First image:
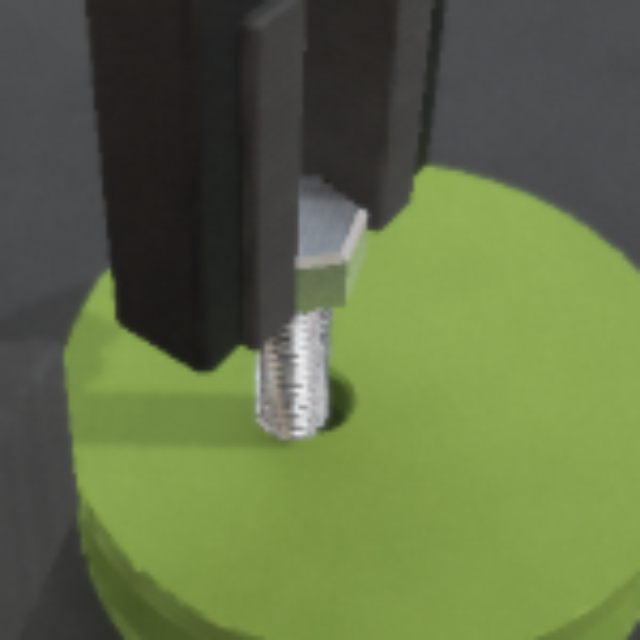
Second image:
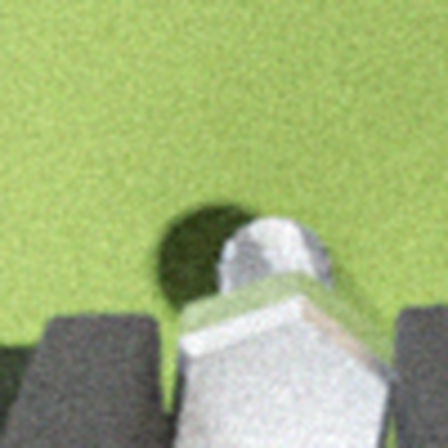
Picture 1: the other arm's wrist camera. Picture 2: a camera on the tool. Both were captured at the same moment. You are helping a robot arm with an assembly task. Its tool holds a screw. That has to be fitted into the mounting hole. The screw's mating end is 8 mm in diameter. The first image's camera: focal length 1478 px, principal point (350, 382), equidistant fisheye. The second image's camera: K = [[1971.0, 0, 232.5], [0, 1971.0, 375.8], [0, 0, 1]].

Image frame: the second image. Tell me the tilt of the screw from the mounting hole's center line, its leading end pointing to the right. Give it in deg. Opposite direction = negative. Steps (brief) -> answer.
Leading end at (276, 271)
30 mm back along its center line: (279, 414)
If it were straight, that would be at (280, 419)
The difference has a component of 1.5 px to the left
At about 17.78 px/mm, that's 1.5 / 17.78 = 0.1 mm
Its rear end leans asin(0.1 / 30) = 0° that way
Answer: 0

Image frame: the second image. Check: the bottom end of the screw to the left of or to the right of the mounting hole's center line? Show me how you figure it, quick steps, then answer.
Leading end at (276, 271), mounting hole at (220, 271)
Gap along the axis ≈ 1.2 mm
Pushed straight in, it lands at (275, 266)
Its miss has a component of 55.9 px to the right
Scale that way ≈ 14.03 px/mm
Offset = 55.9 / 14.03 = 4.0 mm
Answer: right
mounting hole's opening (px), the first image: (310, 398)
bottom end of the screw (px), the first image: (291, 414)
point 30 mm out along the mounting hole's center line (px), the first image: (315, 211)
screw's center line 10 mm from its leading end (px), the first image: (293, 358)
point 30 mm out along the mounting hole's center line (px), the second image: (210, 418)
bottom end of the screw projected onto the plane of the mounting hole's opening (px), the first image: (291, 421)
